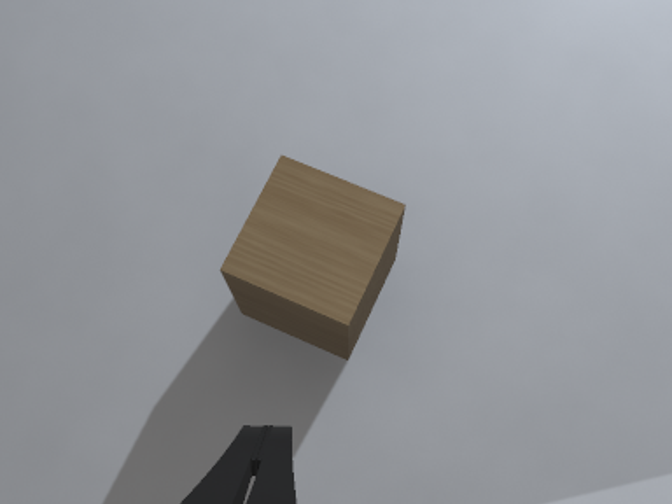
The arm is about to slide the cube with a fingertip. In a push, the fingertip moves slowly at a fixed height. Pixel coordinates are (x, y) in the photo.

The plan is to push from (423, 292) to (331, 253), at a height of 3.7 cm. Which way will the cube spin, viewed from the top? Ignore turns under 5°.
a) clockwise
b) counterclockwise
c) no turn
c
